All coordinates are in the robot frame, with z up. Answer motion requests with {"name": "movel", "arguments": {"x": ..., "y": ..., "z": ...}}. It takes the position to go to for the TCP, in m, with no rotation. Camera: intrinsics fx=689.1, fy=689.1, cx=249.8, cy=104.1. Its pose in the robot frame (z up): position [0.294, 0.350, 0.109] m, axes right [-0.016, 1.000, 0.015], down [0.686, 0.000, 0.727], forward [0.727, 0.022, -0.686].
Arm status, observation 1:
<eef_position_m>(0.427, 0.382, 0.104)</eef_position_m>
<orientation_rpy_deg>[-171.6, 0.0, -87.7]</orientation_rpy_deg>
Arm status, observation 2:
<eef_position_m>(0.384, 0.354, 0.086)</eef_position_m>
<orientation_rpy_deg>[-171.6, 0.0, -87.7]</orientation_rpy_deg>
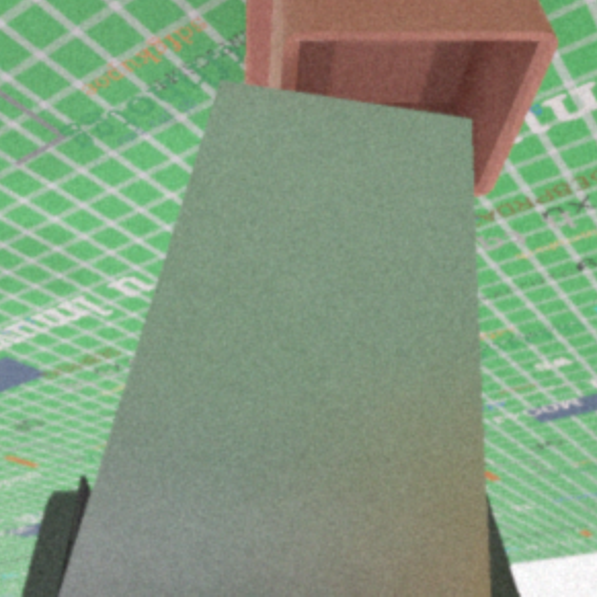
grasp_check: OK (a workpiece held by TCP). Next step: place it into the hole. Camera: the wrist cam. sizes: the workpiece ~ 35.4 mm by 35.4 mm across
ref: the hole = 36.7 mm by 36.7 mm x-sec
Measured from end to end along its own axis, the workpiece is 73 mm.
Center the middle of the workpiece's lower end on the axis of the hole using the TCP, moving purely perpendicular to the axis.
{"name": "movel", "arguments": {"x": 0.384, "y": 0.367, "z": 0.086}}
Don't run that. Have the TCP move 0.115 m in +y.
{"name": "movel", "arguments": {"x": 0.384, "y": 0.469, "z": 0.086}}
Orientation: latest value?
[-171.6, 0.0, -87.7]
